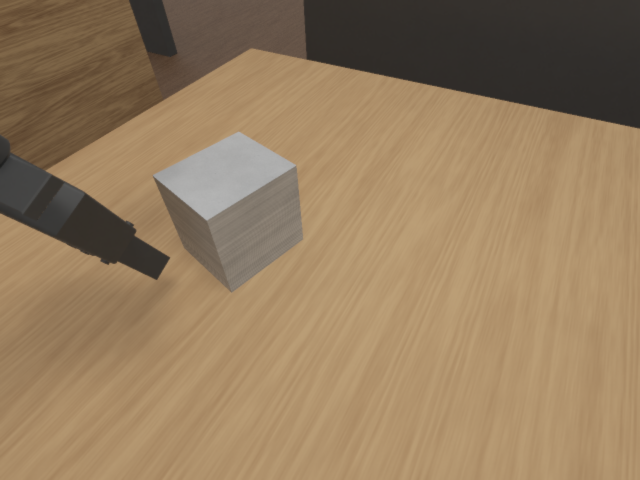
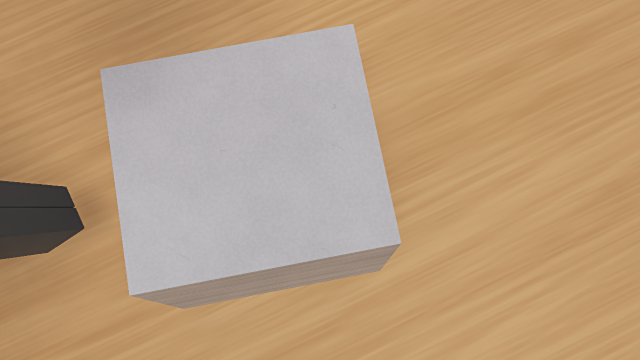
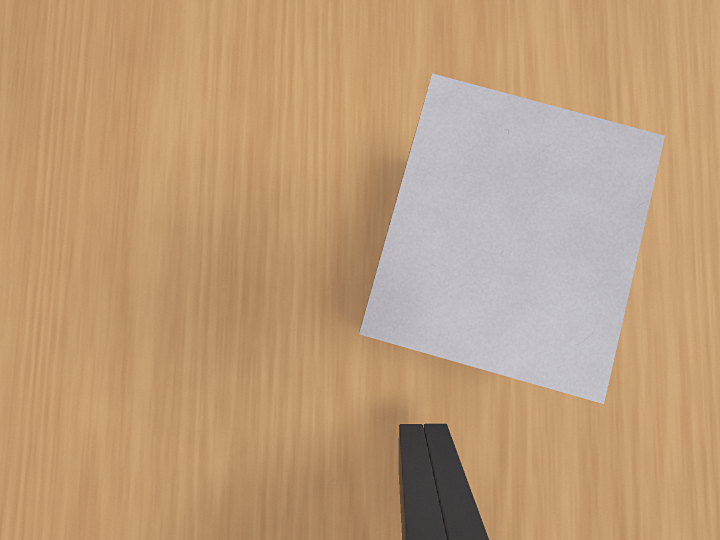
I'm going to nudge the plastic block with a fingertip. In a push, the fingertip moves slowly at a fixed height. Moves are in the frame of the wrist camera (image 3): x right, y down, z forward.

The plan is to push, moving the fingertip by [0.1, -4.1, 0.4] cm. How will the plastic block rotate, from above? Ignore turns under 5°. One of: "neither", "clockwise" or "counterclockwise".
clockwise

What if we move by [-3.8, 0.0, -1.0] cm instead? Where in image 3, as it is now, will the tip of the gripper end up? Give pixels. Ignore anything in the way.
[303, 457]

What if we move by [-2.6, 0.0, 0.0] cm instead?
[343, 446]
